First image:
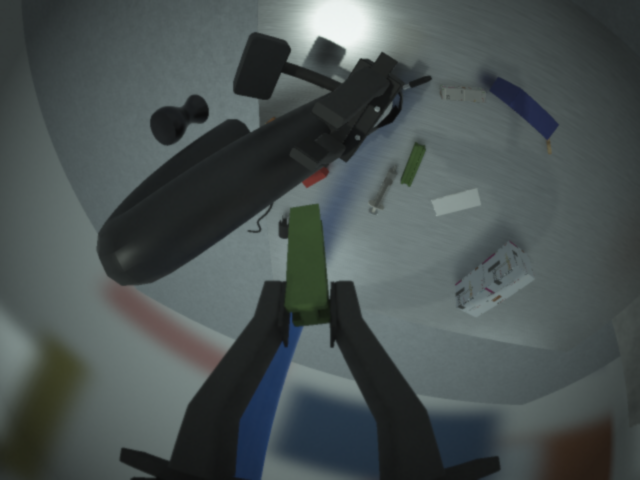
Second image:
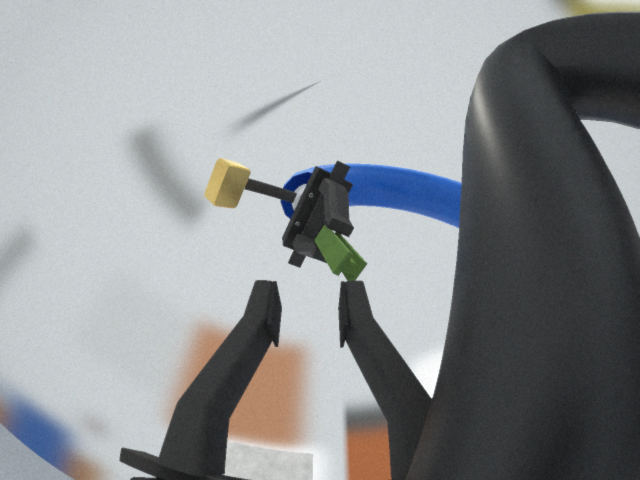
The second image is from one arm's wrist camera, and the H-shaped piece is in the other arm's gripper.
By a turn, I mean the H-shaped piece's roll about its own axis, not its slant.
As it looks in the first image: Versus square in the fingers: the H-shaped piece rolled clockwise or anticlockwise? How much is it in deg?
Anticlockwise, 8°
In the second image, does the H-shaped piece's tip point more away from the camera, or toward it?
Toward
